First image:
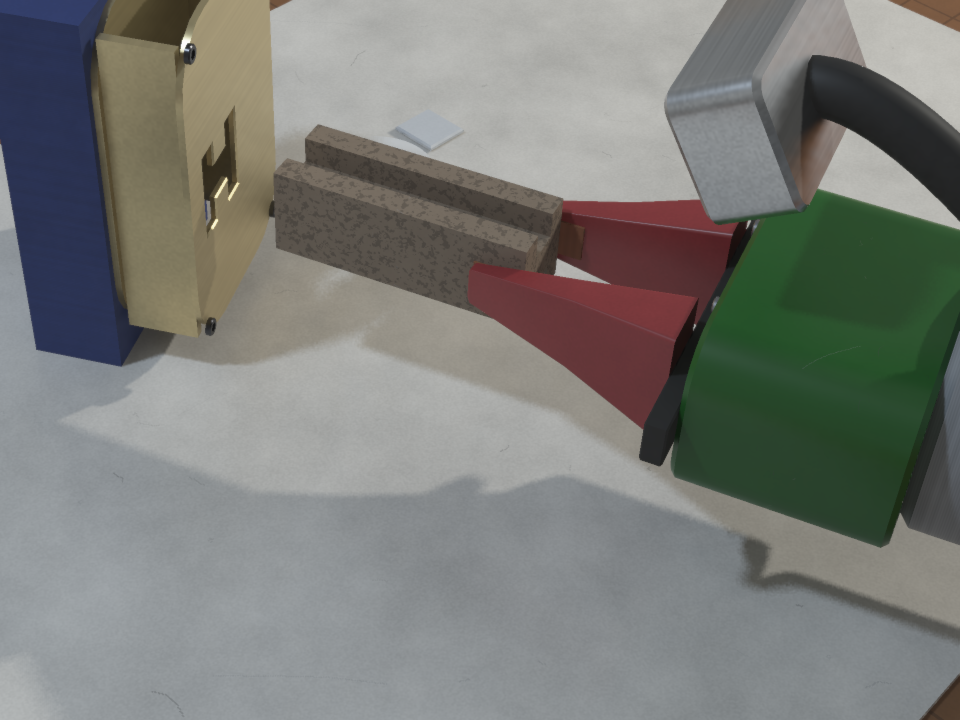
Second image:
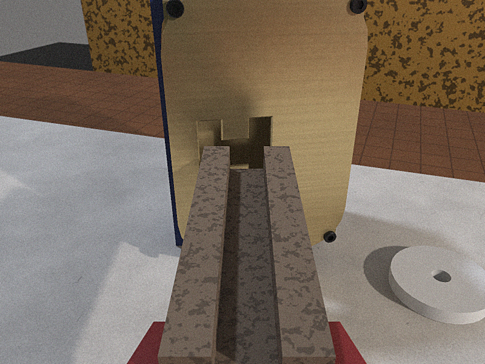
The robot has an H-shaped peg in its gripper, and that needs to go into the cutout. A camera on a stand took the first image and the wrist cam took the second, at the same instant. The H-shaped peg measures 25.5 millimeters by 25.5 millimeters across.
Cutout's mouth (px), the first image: (221, 171)
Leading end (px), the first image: (296, 186)
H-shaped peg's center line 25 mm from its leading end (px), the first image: (378, 211)
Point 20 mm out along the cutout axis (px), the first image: (290, 184)
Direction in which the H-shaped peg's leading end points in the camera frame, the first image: [-0.92, -0.31, 0.26]
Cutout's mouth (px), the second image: (235, 153)
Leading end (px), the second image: (246, 183)
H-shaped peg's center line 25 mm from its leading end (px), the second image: (246, 230)
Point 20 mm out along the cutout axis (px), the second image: (245, 180)
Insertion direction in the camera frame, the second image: [-0.18, -0.48, 0.86]
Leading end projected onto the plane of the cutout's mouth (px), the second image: (235, 153)
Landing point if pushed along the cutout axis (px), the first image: (221, 172)

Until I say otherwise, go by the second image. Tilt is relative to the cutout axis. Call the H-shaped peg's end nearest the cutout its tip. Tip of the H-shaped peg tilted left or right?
Right

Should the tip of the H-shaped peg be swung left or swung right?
It should be swung left.

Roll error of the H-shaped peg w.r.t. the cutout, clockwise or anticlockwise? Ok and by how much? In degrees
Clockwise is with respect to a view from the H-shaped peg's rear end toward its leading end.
0.0 degrees

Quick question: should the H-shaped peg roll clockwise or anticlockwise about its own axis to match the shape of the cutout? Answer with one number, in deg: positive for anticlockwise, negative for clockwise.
0.0
